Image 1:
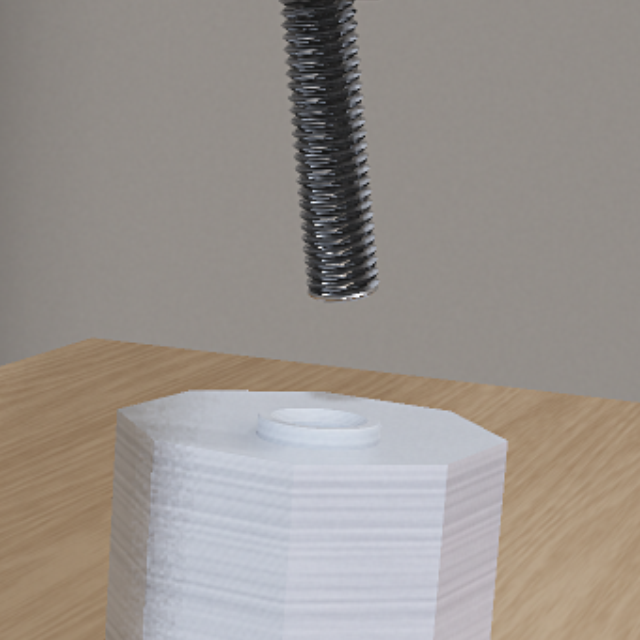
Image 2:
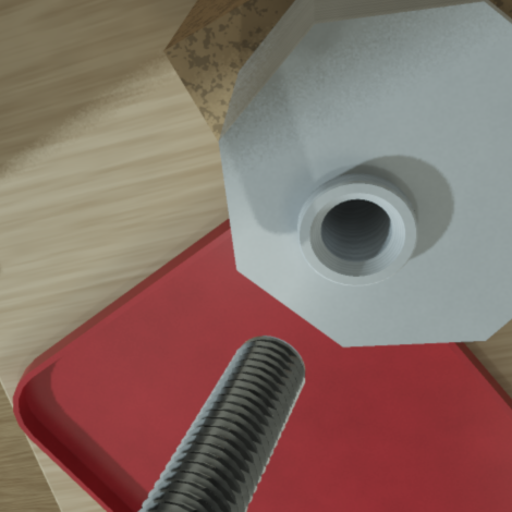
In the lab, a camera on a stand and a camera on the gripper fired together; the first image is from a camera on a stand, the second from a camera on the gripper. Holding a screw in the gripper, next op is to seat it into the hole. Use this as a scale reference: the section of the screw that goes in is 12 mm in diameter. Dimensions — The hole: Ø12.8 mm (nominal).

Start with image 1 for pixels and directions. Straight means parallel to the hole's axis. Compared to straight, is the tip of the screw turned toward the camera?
No
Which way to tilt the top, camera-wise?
Away from the camera.
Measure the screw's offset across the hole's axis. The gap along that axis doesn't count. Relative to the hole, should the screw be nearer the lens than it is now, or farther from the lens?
Farther
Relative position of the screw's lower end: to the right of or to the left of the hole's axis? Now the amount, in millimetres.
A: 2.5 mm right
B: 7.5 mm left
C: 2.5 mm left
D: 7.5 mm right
A
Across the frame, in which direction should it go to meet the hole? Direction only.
left
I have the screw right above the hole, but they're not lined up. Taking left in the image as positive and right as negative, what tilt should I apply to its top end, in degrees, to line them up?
-9°
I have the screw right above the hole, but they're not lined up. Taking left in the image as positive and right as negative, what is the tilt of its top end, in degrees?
9°
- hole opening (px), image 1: (319, 417)
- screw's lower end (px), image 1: (343, 291)
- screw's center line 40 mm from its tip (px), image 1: (321, 47)
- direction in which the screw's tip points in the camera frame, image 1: [0.12, 0.92, 0.37]
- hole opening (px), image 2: (357, 235)
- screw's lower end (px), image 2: (271, 365)
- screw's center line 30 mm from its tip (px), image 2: (207, 486)
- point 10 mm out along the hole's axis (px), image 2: (360, 261)
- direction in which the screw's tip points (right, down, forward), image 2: [0.40, -0.38, 0.83]
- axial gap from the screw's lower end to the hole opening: 24.6 mm
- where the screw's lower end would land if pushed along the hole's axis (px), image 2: (276, 289)
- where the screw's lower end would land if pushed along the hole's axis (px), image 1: (332, 439)
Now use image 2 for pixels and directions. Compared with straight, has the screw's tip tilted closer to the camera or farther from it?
Farther from the camera.
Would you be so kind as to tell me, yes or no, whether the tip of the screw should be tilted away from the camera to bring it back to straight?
No
